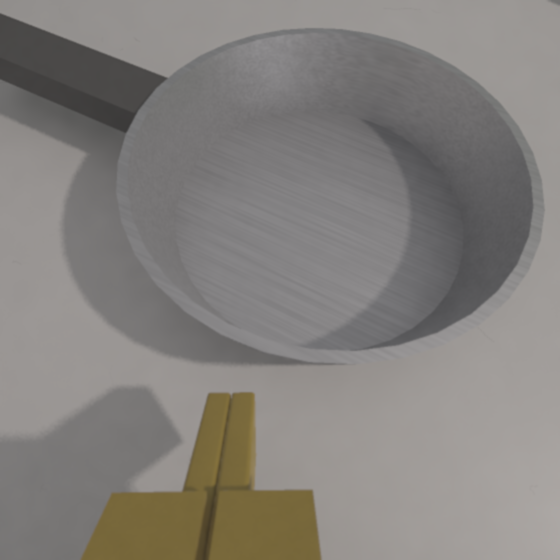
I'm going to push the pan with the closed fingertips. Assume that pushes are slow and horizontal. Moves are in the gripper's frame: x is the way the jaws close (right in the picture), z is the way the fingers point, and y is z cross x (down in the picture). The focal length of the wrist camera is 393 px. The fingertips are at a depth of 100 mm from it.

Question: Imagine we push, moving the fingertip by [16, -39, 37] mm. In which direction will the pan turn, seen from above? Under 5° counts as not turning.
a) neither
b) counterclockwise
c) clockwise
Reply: a
